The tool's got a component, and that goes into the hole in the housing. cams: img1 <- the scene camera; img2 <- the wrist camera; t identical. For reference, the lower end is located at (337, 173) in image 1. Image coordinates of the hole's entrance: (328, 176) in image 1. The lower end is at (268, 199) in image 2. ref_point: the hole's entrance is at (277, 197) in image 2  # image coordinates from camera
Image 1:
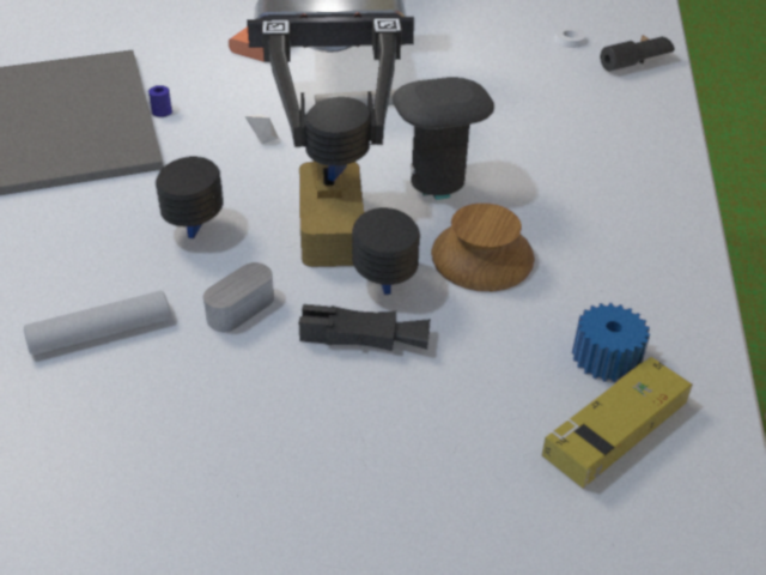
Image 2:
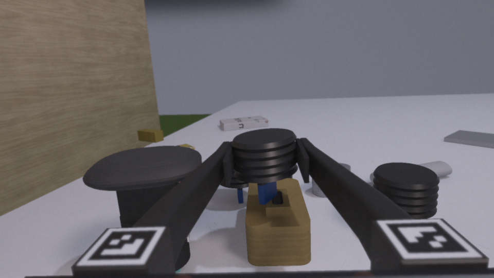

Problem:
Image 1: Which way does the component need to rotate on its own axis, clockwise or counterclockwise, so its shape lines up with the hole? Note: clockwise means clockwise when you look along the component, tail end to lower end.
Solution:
counterclockwise

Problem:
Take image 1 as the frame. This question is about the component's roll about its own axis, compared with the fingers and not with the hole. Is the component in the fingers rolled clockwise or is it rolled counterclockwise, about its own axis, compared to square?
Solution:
clockwise

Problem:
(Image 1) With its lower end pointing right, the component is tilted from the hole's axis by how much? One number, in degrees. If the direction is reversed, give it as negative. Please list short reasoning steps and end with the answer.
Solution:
Lower end at (337, 173)
30 mm back along its center line: (338, 127)
If it were straight, that would be at (337, 127)
The difference has a component of 1.2 px right
At about 1.84 px/mm, that's 1.2 / 1.84 = 0.7 mm
Its tail end leans asin(0.7 / 30) = 1° that way, so its lower end points left
=> -1
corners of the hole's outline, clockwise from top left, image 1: (323, 167), (333, 167), (334, 185), (324, 185)
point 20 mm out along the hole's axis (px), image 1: (328, 146)
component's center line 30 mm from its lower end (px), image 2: (264, 150)
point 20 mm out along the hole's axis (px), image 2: (275, 165)
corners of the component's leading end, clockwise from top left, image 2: (258, 204), (271, 193), (277, 194), (264, 205)
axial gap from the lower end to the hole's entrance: 0.3 mm
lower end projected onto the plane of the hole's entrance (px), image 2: (268, 199)
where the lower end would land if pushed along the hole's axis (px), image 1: (337, 173)
